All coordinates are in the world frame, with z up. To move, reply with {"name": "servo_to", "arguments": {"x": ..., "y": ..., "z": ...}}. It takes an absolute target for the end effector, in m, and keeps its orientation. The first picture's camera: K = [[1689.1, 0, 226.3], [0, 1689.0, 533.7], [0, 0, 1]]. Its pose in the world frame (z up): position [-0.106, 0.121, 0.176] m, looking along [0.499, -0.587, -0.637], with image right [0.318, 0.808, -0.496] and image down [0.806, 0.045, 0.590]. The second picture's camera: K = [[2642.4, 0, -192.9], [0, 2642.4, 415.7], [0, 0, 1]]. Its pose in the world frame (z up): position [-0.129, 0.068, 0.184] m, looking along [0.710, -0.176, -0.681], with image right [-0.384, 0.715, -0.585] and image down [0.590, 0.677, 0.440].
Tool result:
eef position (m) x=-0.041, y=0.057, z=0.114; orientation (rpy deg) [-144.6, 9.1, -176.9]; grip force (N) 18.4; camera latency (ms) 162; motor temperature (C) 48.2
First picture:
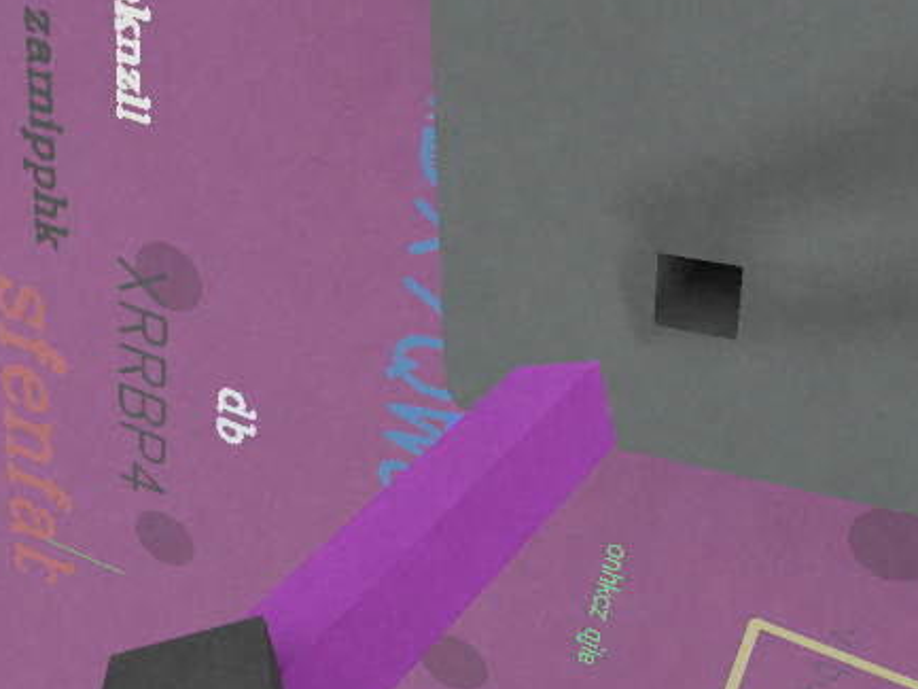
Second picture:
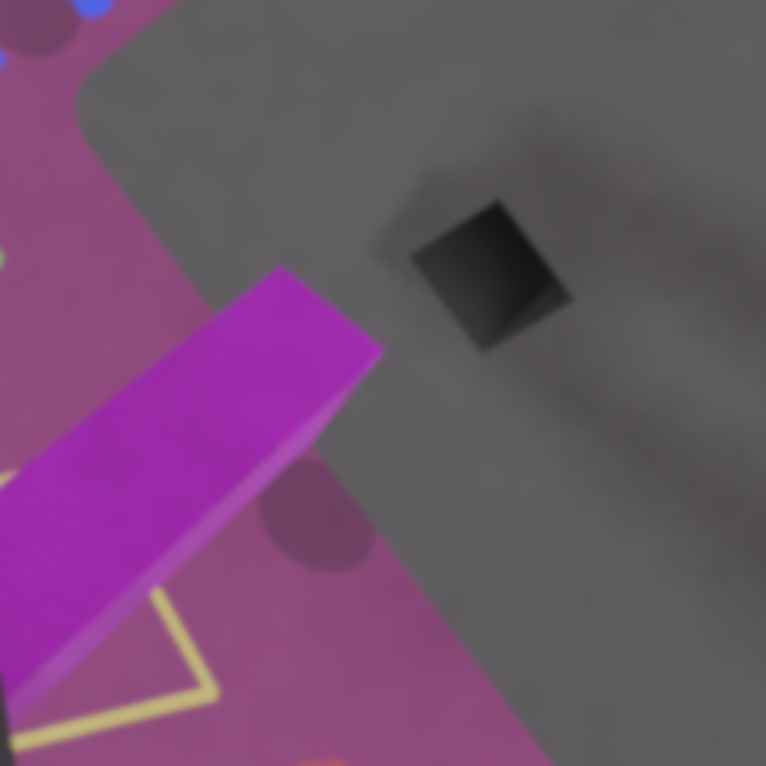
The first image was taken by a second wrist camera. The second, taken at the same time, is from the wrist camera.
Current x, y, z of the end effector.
x=-0.041, y=0.057, z=0.114

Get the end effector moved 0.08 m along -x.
{"name": "servo_to", "arguments": {"x": -0.121, "y": 0.057, "z": 0.114}}

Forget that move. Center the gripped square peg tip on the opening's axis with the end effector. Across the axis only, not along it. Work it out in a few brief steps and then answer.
Now at x=-0.041, y=0.057, z=0.114
Move by x=0.001, y=0.005, z=0.000
x: -0.041 + 0.001 = -0.040
y: 0.057 + 0.005 = 0.062
z: 0.114 + 0.000 = 0.114
Answer: {"name": "servo_to", "arguments": {"x": -0.040, "y": 0.062, "z": 0.114}}
